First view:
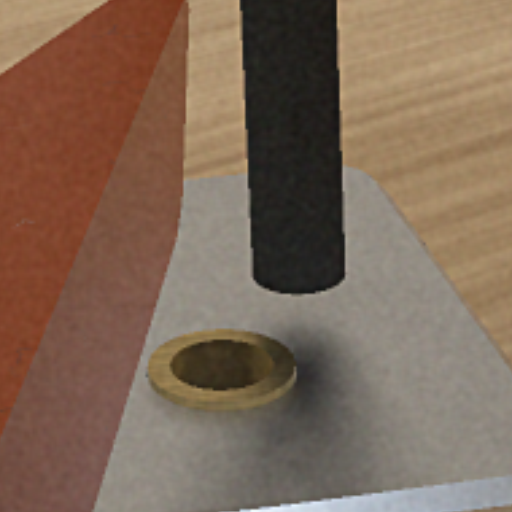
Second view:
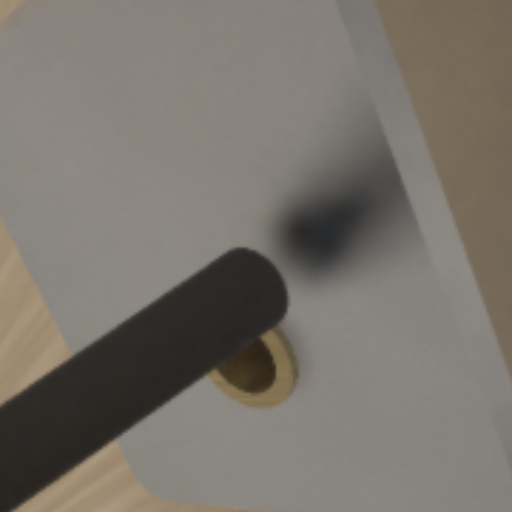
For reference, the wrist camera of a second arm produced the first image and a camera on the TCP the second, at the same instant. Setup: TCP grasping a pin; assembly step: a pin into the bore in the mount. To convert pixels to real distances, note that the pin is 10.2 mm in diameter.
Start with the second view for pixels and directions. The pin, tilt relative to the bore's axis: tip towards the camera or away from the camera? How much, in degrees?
0 degrees
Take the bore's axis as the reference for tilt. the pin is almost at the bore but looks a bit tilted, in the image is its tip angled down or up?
its tip is angled down.
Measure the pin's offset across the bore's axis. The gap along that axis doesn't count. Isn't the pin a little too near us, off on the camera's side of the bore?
Yes
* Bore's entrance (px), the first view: [221, 364]
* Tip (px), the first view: [299, 274]
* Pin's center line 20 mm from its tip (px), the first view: [292, 102]
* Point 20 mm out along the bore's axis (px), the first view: [217, 188]
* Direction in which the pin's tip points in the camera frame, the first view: [0.06, 0.96, 0.26]
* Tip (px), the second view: [251, 289]
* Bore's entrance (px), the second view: [240, 358]
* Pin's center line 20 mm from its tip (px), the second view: [119, 380]
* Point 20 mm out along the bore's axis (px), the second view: [128, 444]
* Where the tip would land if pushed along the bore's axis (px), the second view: [274, 271]
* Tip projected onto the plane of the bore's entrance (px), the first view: [299, 306]
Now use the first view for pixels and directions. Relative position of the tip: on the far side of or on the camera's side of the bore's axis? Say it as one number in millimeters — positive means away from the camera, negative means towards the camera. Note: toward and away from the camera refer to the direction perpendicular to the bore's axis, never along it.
12.9
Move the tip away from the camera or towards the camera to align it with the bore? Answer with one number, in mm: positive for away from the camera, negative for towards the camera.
-12.9
